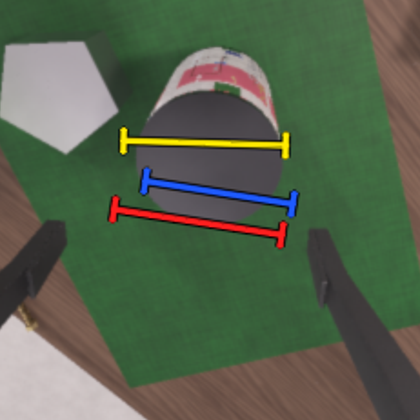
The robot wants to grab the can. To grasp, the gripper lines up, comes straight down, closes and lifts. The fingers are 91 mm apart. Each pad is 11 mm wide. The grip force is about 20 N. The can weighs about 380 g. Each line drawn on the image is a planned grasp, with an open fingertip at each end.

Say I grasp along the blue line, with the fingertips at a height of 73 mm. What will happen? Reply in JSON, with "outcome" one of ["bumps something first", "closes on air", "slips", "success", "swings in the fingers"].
{"outcome": "slips"}
